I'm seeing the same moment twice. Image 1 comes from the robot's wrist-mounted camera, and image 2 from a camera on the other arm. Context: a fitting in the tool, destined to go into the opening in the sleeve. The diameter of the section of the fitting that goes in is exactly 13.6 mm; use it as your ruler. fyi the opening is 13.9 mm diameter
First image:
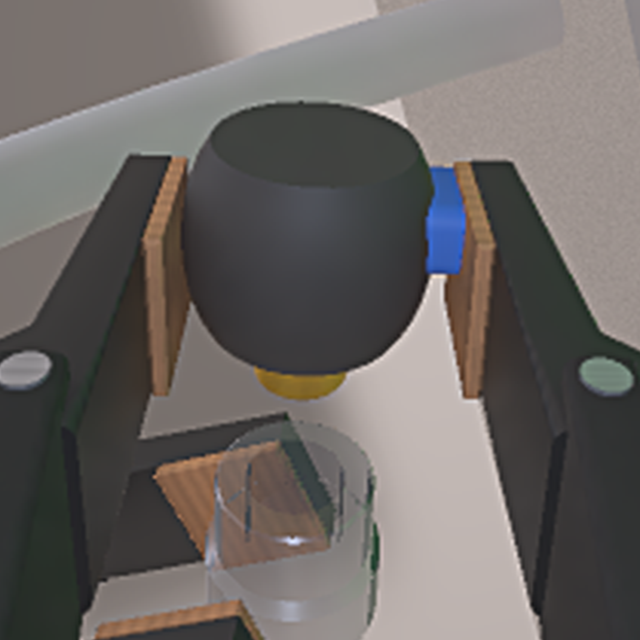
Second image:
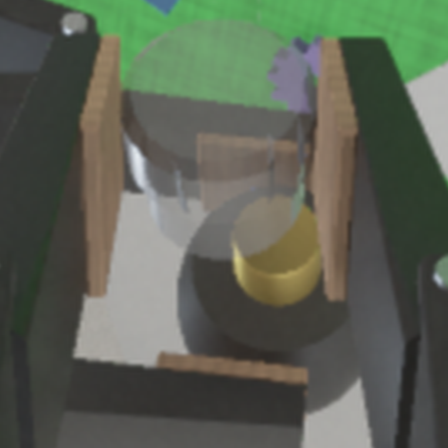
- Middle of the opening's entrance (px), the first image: (295, 475)
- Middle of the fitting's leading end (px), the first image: (300, 370)
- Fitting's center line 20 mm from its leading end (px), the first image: (308, 250)
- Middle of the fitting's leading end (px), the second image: (276, 234)
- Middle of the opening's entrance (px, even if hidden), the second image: (225, 187)
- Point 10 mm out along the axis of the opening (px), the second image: (228, 222)
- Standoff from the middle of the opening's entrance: 12.4 mm
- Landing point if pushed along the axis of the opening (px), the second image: (276, 190)
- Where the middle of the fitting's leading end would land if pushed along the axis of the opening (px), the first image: (298, 438)

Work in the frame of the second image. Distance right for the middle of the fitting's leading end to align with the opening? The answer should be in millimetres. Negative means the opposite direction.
-7.2

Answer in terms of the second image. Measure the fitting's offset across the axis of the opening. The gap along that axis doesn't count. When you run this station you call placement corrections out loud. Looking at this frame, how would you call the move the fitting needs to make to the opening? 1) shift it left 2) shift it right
1

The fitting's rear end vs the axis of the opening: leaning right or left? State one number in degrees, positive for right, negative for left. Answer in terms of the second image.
1

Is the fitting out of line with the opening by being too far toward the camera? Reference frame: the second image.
Yes

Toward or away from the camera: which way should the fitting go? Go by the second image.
Away from the camera
